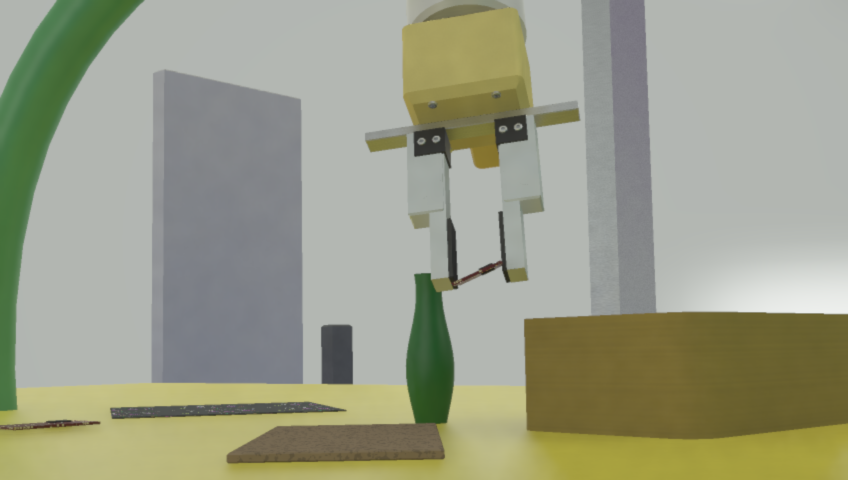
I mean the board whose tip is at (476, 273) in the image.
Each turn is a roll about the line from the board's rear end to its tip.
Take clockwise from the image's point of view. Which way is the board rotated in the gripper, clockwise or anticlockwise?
Anticlockwise
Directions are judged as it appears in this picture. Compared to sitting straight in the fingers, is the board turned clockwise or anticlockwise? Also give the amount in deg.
Anticlockwise, 17.6 degrees
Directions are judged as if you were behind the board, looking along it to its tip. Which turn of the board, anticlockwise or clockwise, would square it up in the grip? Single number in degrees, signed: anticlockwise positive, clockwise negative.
17.6
